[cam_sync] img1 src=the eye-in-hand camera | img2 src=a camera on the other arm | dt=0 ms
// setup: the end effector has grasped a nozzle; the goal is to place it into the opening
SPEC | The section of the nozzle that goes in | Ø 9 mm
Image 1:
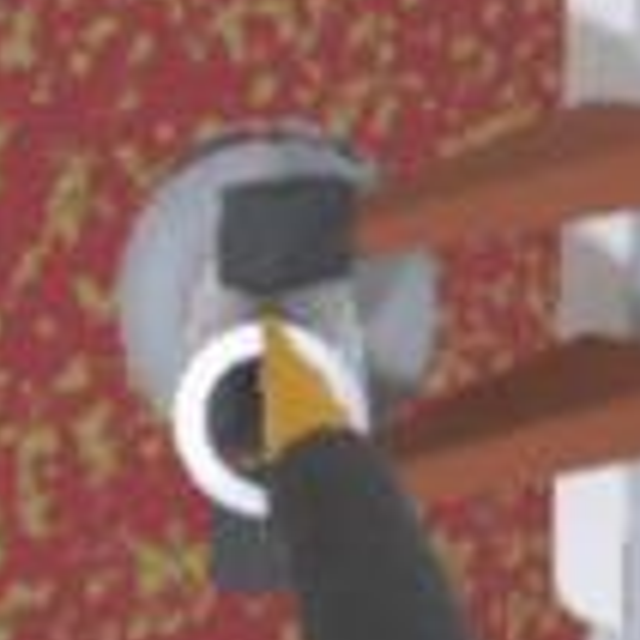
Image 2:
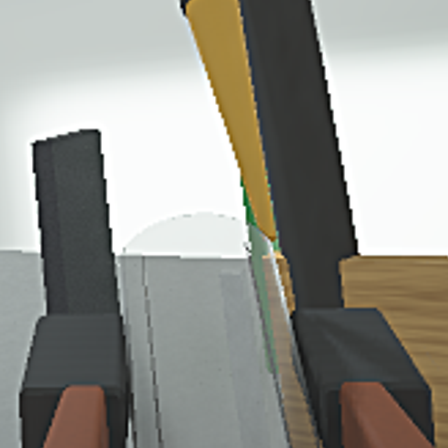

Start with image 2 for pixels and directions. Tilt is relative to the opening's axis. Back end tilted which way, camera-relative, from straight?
Toward the camera.
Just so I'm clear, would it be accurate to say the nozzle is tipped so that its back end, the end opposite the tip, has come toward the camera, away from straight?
Yes
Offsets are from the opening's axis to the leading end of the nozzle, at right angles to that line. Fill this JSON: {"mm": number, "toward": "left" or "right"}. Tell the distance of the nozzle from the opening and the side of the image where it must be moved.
{"mm": 9.7, "toward": "left"}
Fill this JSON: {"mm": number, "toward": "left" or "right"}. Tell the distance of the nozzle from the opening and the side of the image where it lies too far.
{"mm": 9.7, "toward": "right"}
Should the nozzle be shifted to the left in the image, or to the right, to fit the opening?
It should be shifted to the left.
